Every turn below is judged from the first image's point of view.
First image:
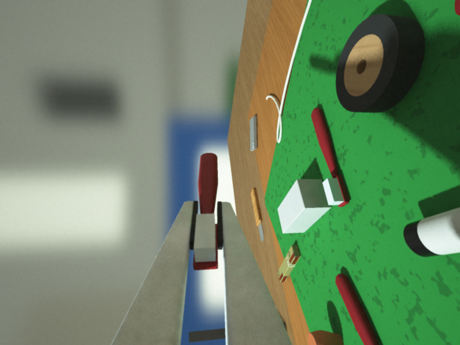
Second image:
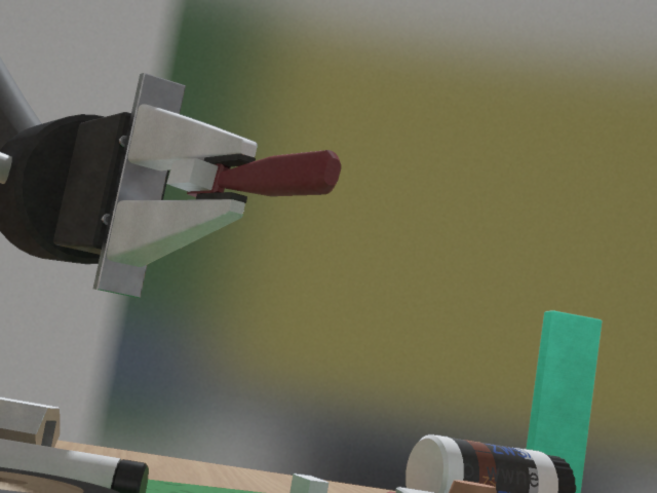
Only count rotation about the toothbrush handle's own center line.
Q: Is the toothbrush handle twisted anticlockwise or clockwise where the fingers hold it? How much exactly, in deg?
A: anticlockwise, 4°

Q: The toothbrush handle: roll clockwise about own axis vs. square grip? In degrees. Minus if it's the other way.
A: -4
